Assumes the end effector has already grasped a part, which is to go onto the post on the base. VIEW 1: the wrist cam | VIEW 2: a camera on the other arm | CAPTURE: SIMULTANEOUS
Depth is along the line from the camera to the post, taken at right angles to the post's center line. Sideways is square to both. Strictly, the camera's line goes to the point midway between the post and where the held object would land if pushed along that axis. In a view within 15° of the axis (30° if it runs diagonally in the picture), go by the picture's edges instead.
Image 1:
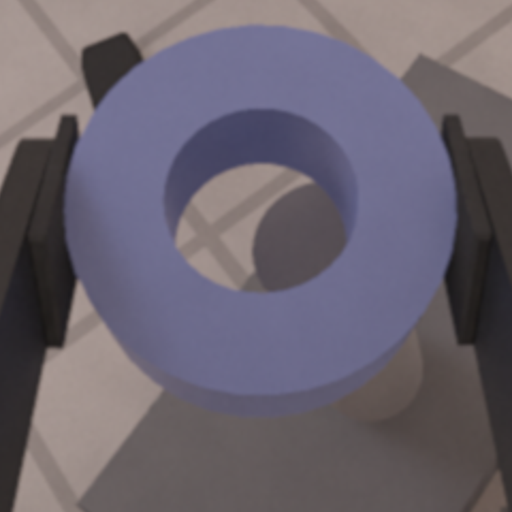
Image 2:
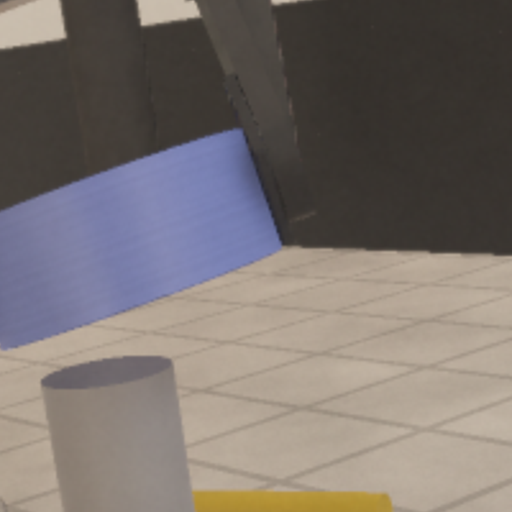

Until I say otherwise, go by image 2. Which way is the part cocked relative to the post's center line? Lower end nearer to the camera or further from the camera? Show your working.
If it were straight, the part would be seen about 81° from end-on
It's seen about 88° from end-on
Its back end leans 88 - 81 = 7° further from the camera, so its lower end points nearer to the camera
=> nearer
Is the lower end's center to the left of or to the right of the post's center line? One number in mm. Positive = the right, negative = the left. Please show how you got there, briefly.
Lower end at (141, 299), post at (106, 371)
Gap along the axis ≈ 9.7 mm
Pushed straight on, it lands at (151, 360)
Its miss has a component of 45.5 px to the right
Scale that way ≈ 6.48 px/mm
Offset = 45.5 / 6.48 = 7.0 mm
=> 7.0
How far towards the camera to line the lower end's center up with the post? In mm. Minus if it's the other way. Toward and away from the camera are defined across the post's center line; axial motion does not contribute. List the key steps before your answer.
Image 2: lower end at (141, 299), post at (106, 371)
Image 1: lower end at (261, 244), post at (322, 245)
Let g be the gap along the axis, d the offset away from image 2's camera, and s the offset to the right in image 2
s ≈ 7.0 mm
In image 2 it looks 10.1 mm out along the axis: 0.98 g + 0.2 d = 10.1
In image 1 it looks 3.1 mm out along the axis: 0.42 g - 0.88 d + 0.23 s = 3.1
Solving: g = 9.7 mm, d = 2.9 mm
=> 2.9
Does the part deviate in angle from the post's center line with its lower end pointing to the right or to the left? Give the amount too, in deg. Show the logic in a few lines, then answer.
Lower end at (141, 299)
10 mm back along its center line: (119, 237)
If it were straight, that would be at (131, 234)
The difference has a component of 12.7 px to the left
At about 6.58 px/mm, that's 12.7 / 6.58 = 1.9 mm
Its back end leans asin(1.9 / 10) = 11° that way, so its lower end points to the right
=> right, 11°
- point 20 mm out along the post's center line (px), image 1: (298, 183)
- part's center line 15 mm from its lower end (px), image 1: (261, 208)
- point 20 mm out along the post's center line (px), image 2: (85, 242)
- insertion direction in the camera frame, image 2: [0.14, 0.95, 0.28]
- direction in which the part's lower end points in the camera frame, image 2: [0.34, 0.93, 0.16]
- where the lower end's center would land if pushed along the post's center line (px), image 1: (275, 270)
